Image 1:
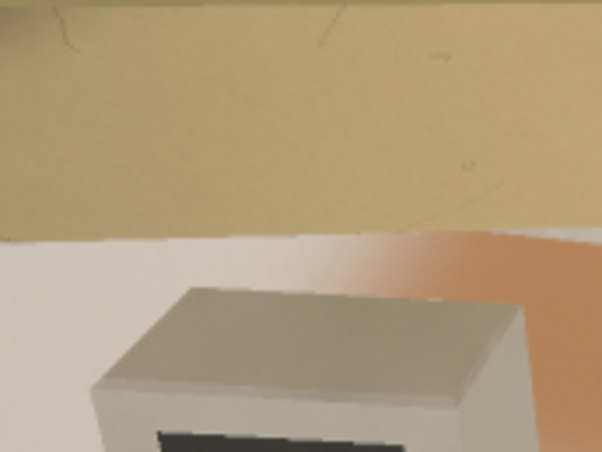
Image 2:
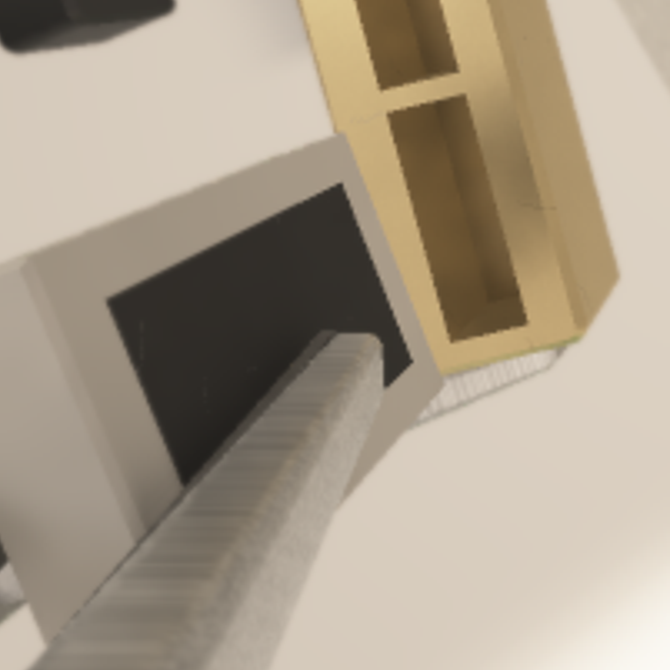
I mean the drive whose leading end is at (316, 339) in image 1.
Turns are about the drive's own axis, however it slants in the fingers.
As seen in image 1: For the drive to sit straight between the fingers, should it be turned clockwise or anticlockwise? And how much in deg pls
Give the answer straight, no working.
21 deg anticlockwise
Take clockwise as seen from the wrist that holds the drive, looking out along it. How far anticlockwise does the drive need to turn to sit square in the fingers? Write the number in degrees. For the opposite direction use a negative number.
-21
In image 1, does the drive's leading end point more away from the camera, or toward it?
toward
